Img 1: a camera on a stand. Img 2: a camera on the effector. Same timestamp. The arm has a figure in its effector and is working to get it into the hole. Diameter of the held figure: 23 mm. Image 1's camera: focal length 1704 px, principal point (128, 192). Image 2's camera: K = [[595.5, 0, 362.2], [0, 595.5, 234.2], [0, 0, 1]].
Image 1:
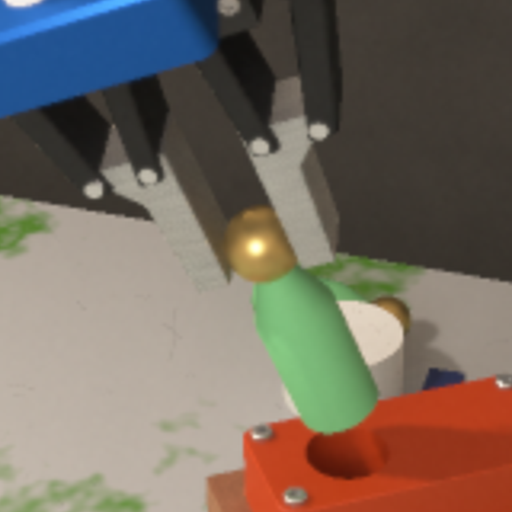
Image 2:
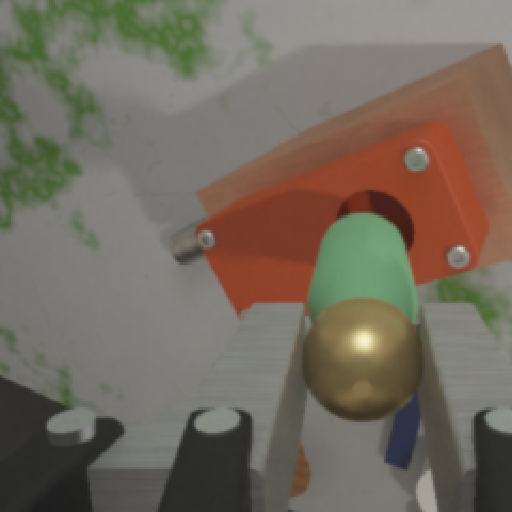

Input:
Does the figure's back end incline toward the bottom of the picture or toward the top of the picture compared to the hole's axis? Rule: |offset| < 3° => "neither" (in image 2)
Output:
Up
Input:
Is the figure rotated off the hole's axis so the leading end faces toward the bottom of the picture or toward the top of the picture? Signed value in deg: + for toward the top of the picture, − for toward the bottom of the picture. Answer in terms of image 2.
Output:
-9
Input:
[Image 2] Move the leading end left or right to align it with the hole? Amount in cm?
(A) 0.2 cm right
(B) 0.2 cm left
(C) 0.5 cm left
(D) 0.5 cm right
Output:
B
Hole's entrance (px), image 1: (347, 452)
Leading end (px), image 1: (340, 403)
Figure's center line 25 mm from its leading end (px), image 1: (309, 340)
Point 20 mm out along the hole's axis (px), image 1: (346, 395)
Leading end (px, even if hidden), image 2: (362, 254)
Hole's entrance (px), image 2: (374, 229)
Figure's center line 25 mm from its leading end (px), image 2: (362, 286)
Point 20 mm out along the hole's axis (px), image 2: (351, 257)
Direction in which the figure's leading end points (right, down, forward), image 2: [0.00, -0.26, 0.97]
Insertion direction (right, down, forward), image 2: [0.32, -0.38, 0.87]
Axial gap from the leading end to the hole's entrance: 1.7 cm
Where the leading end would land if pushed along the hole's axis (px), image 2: (380, 231)
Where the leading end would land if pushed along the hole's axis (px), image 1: (340, 450)
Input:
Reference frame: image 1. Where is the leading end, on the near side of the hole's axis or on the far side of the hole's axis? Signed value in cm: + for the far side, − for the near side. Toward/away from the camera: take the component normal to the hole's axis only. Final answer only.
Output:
0.1
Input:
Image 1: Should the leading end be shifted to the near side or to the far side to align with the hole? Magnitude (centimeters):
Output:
0.1 cm to the near side
